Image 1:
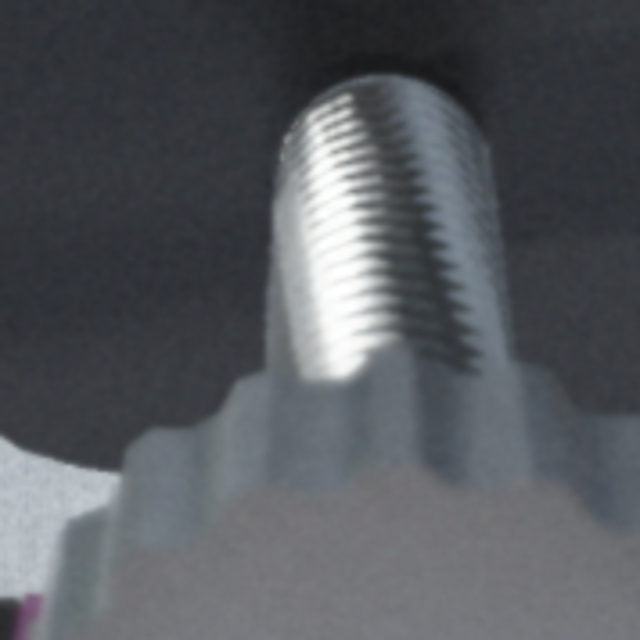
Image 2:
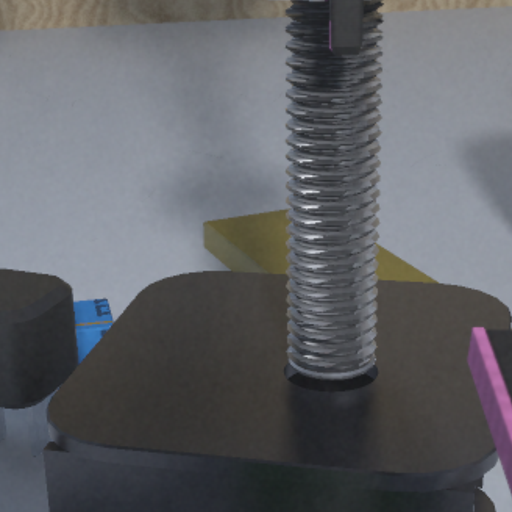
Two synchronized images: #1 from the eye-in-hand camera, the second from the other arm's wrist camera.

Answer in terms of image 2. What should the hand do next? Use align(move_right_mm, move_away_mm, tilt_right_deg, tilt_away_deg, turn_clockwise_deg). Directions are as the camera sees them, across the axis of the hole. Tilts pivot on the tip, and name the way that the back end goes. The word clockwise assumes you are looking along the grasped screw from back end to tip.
align(-0.1, -0.4, 0, 0, 0)
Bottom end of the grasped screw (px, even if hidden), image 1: (383, 171)
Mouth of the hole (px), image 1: (377, 162)
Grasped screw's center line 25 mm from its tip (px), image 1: (388, 325)
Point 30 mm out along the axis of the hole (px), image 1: (383, 349)
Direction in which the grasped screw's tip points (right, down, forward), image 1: [0.00, -0.57, 0.82]
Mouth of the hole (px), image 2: (330, 371)
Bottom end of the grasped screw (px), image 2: (331, 362)
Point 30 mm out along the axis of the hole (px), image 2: (332, 209)
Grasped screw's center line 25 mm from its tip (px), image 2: (332, 228)
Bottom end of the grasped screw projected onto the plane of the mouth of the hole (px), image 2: (331, 370)
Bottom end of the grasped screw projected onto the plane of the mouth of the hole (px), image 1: (382, 163)
